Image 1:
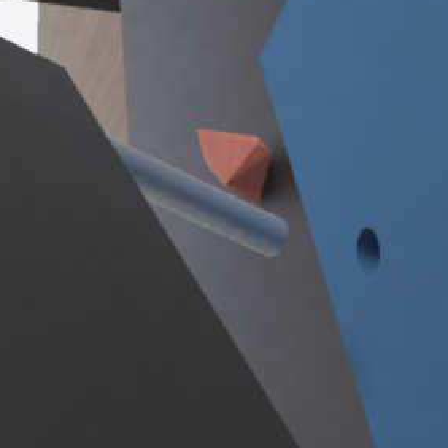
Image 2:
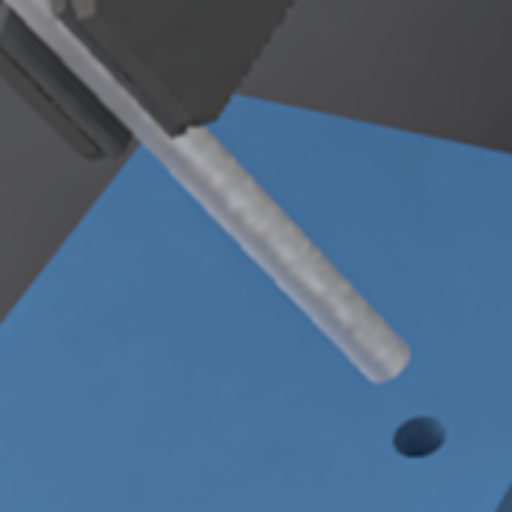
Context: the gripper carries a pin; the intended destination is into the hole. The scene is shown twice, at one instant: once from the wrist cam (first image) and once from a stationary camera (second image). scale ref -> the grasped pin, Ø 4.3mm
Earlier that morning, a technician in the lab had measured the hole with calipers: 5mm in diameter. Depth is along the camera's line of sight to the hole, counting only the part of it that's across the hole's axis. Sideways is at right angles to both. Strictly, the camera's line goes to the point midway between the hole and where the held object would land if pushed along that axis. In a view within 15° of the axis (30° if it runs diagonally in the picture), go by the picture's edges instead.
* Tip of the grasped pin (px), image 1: [274, 237]
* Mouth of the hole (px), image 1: [368, 250]
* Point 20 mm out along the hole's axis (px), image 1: [192, 230]
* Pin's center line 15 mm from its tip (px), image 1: [161, 183]
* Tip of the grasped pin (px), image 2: [388, 362]
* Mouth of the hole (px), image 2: [419, 436]
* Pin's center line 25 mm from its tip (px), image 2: [205, 168]
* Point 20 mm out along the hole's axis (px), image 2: [364, 288]
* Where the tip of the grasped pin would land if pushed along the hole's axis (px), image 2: [417, 438]
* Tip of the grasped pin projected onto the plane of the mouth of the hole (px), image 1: [367, 248]

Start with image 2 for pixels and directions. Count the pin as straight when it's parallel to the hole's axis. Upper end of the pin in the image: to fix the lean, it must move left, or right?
right

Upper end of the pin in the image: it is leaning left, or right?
left

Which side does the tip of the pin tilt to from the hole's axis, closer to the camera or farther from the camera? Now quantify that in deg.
Closer, 10°

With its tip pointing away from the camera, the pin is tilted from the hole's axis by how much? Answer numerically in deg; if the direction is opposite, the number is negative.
-10

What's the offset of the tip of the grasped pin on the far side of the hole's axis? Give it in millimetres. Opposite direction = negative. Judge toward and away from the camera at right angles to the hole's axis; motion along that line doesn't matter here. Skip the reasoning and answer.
-0.1

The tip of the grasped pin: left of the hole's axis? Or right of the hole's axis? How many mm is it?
Left, 0.3 mm
